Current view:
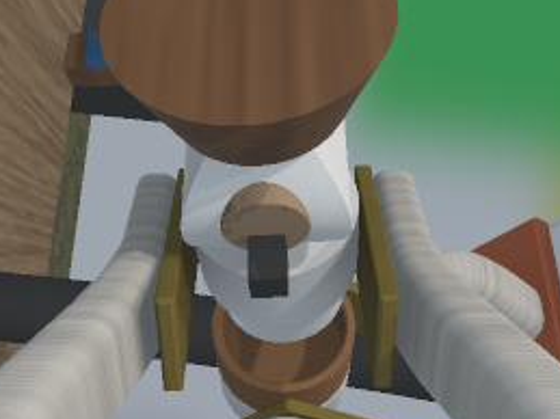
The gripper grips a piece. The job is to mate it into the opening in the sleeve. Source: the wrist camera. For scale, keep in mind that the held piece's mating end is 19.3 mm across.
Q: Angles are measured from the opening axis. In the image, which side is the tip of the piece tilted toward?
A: Right
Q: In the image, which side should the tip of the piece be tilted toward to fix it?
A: Left
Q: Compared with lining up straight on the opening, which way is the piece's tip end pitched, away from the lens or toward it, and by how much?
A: Toward the lens, 2.2°
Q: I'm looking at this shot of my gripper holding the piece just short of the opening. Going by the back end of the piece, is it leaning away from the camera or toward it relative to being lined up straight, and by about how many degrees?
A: Away from the camera, 2.2°
